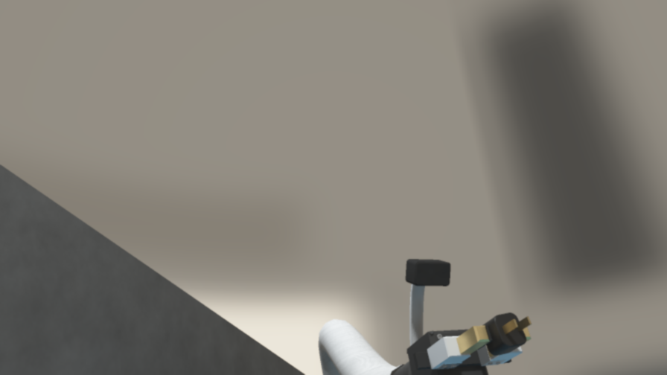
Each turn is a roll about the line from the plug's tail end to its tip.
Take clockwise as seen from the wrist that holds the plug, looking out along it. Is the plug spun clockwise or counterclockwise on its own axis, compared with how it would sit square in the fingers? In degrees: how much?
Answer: 7° clockwise
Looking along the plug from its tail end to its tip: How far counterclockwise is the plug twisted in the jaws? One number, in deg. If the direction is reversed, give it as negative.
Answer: -7
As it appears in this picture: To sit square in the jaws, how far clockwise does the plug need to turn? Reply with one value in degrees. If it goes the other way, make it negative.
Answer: 7
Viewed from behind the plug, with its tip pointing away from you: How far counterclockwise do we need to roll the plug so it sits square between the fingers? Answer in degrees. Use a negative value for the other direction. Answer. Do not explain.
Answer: 7
